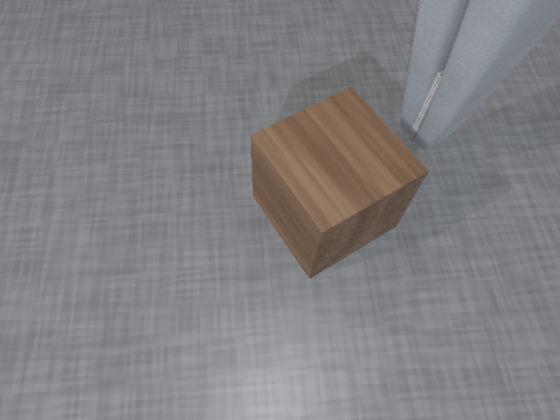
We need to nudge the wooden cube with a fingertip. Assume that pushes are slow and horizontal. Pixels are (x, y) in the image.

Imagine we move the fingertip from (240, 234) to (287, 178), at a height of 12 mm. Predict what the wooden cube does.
It slides, and turns clockwise by about 20° (seen from above).
